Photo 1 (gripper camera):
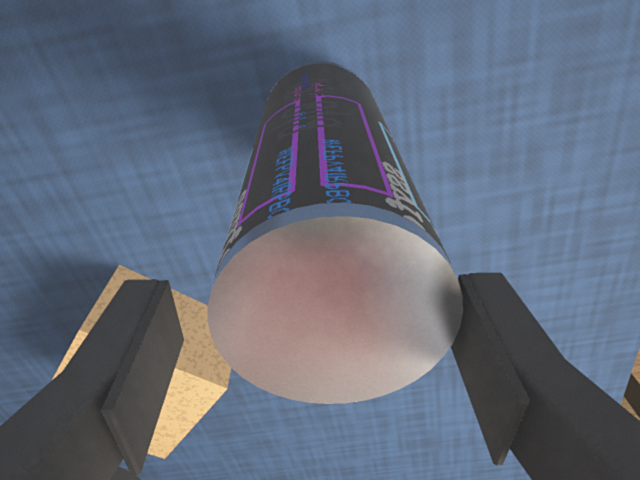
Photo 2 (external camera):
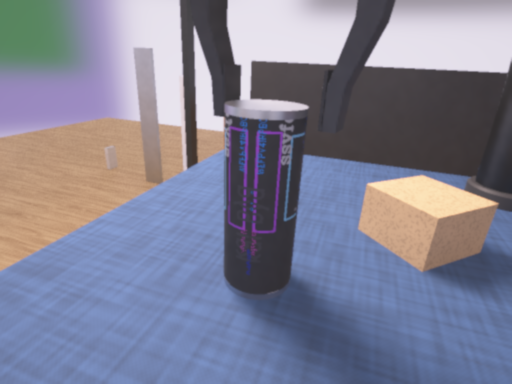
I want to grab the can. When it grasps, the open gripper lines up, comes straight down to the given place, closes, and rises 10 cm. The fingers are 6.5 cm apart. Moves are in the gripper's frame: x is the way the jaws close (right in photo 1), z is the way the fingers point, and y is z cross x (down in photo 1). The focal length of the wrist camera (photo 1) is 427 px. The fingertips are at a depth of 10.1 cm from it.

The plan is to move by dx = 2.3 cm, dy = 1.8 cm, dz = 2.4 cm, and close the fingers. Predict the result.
A finger hits the can on the way in.
